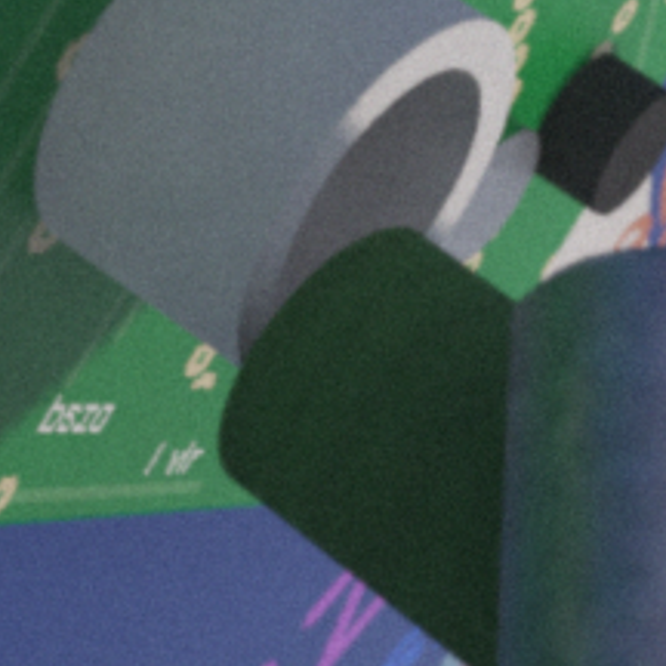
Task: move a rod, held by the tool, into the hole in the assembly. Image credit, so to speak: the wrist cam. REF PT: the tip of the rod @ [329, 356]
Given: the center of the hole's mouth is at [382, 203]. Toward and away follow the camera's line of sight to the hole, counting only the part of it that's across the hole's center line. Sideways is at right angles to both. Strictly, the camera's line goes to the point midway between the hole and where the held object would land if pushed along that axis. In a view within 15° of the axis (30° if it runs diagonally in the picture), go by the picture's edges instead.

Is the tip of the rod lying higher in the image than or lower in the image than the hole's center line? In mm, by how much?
5.4 mm lower

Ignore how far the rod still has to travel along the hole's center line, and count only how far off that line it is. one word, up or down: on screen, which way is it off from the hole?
down

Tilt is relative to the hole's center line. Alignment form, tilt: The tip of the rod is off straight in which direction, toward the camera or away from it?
The tip is off straight by 6° away from the camera.

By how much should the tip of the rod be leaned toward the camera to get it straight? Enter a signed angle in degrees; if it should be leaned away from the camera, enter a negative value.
6°

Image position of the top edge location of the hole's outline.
[473, 75]

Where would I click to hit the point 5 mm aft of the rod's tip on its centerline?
[433, 435]

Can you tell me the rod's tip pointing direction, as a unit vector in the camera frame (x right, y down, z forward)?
[-0.78, -0.48, 0.40]

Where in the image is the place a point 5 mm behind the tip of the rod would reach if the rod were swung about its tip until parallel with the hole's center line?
[439, 435]

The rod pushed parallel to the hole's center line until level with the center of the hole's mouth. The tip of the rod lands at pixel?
[301, 336]
